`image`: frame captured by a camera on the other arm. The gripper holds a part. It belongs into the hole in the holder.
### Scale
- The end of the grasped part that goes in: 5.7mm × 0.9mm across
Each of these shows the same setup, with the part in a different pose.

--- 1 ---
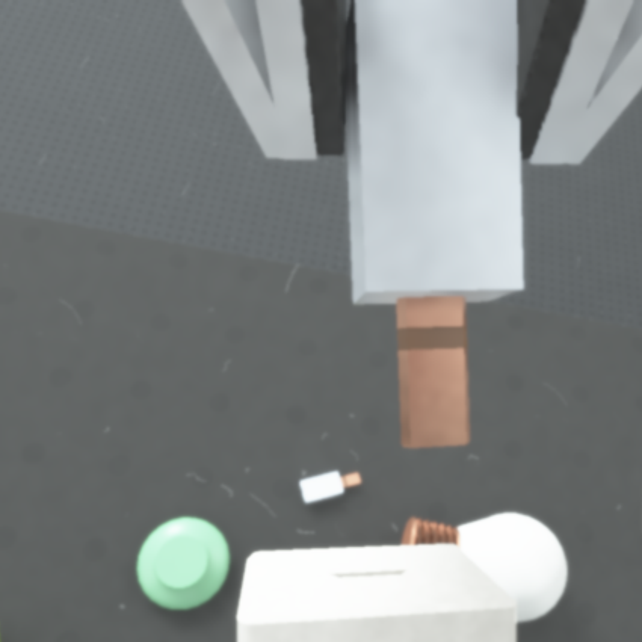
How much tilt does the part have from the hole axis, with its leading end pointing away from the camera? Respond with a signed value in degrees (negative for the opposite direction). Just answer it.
1

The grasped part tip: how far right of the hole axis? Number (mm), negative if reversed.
5.4

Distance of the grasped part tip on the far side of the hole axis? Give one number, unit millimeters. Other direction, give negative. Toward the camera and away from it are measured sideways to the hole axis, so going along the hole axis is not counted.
1.7

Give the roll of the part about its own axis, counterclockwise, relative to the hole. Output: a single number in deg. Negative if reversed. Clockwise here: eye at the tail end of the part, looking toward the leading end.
0

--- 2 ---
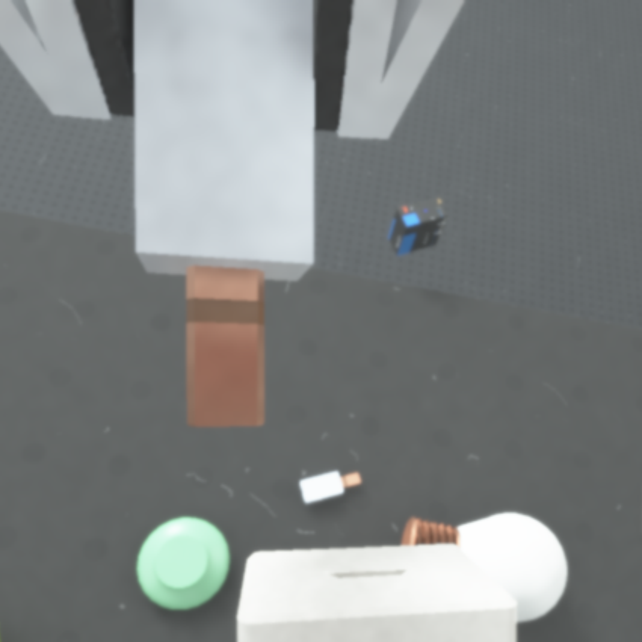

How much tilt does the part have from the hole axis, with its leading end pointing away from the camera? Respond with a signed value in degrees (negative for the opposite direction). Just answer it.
0

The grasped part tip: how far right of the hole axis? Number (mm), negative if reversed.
-10.9

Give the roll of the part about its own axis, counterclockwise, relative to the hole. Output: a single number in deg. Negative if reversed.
7

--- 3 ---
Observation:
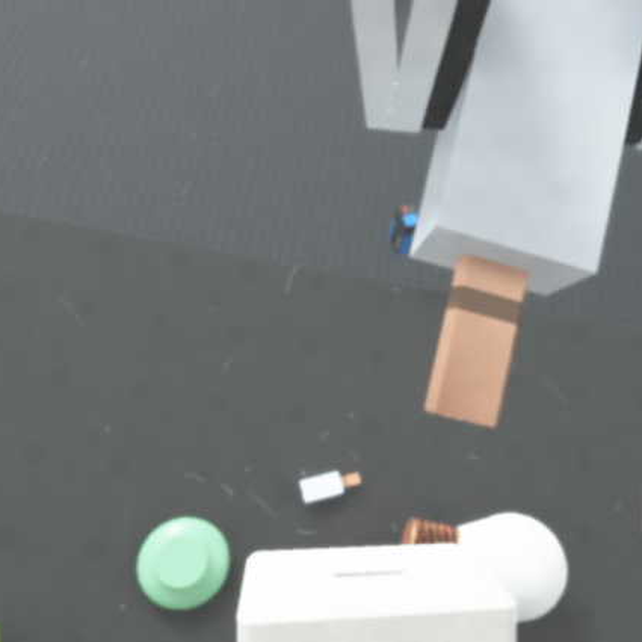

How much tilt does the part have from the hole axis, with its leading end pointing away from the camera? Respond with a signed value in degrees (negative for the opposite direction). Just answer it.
-7

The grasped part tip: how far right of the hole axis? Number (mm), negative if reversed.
7.0

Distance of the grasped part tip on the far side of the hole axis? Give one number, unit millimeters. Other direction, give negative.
-2.1

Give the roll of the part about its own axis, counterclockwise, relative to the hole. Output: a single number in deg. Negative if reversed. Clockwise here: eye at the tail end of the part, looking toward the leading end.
0

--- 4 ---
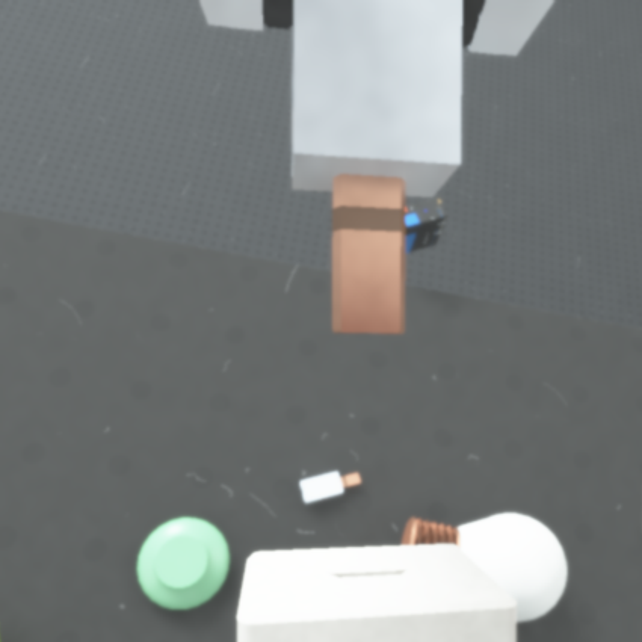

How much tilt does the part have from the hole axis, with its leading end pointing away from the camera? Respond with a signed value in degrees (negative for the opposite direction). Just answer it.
0

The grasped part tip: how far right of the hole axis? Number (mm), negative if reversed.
0.0

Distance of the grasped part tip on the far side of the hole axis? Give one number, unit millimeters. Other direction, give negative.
0.0

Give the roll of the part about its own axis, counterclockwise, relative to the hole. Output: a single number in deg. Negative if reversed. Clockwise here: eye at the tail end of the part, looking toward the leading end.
0

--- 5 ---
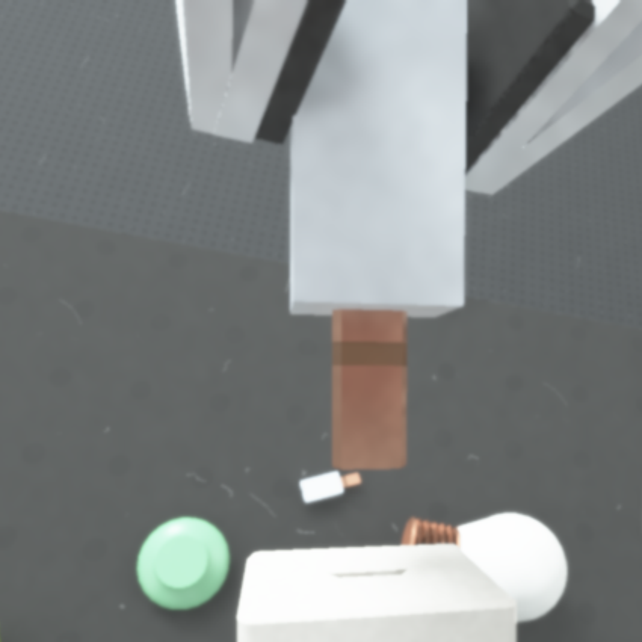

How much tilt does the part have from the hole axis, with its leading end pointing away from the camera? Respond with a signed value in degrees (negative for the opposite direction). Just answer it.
0

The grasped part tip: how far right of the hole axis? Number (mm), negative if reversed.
0.1

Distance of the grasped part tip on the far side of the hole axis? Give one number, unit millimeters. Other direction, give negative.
-1.4

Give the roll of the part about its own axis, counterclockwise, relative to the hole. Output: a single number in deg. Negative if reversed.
0

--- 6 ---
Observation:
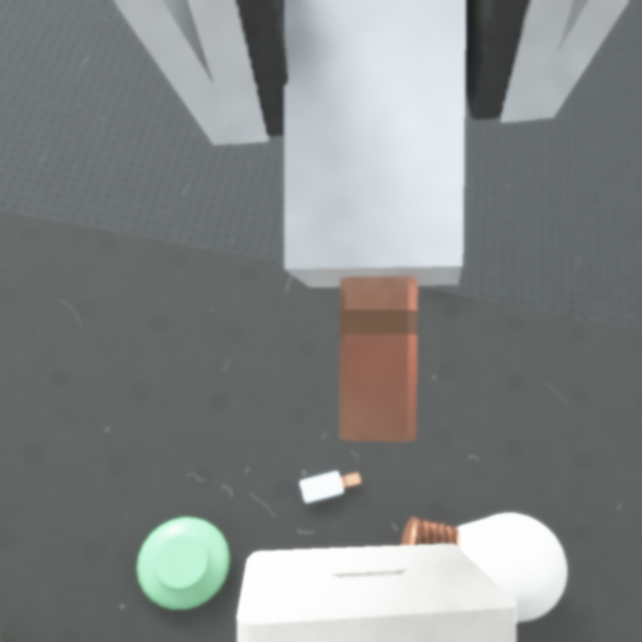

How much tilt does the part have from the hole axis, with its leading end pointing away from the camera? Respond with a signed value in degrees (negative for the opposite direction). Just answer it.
0

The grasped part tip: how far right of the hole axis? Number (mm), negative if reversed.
0.6

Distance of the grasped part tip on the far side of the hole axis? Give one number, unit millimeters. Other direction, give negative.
-2.5

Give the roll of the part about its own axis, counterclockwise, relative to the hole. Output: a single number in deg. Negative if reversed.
-16
